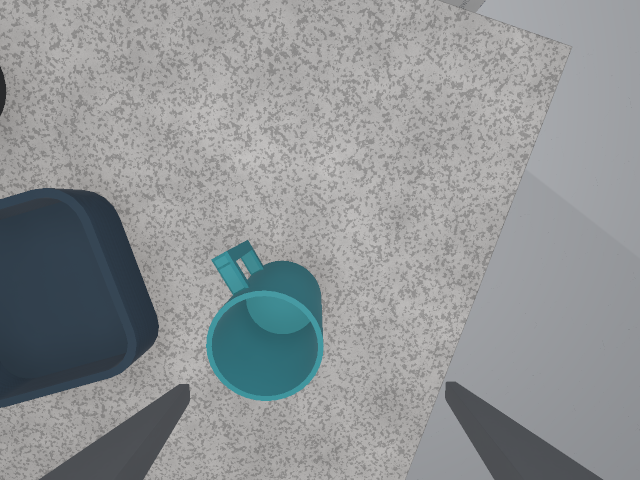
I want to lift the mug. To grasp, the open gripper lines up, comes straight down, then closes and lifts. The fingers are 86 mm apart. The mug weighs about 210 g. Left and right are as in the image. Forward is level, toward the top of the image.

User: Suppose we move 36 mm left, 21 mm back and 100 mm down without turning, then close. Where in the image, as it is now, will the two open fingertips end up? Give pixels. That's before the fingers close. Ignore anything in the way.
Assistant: [204, 324] and [328, 323]

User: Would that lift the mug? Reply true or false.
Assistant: true

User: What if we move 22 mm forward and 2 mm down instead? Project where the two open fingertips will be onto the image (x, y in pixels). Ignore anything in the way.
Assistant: [188, 325] and [445, 323]

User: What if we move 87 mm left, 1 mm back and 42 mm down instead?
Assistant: [47, 337] and [227, 336]

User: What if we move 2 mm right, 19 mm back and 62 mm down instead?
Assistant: [245, 350] and [398, 349]

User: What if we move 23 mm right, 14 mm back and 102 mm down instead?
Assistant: [288, 313] and [411, 312]

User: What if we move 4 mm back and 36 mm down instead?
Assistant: [225, 347] and [410, 346]

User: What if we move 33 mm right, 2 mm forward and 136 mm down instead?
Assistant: [304, 278] and [410, 278]

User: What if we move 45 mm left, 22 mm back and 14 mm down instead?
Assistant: [93, 421] and [313, 419]
